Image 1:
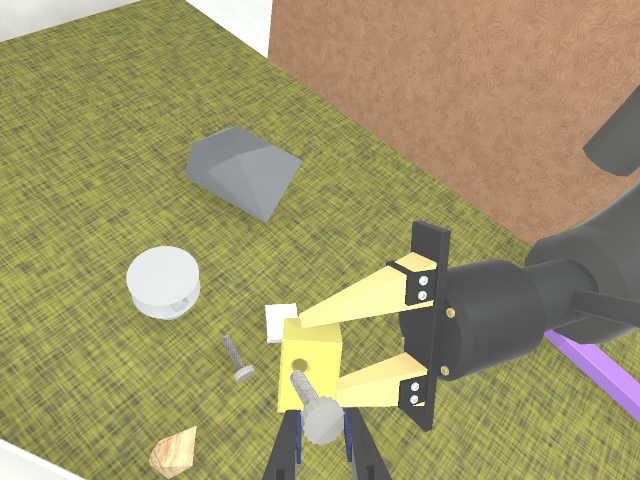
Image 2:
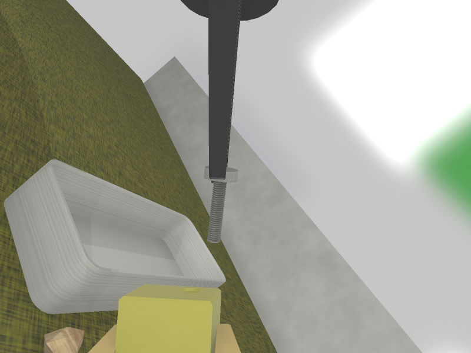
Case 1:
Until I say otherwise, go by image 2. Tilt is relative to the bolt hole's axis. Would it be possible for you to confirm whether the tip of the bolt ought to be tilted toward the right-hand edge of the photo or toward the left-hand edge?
It ought to be tilted toward the right-hand edge.

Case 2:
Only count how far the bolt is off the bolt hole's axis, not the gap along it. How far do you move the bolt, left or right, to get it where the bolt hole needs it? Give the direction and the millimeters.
9 mm left

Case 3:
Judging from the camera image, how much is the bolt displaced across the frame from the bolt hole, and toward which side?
9 mm toward the right

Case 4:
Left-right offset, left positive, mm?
-9 mm

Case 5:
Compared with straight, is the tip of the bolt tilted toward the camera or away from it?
The tip is tilted 17° away from the camera.
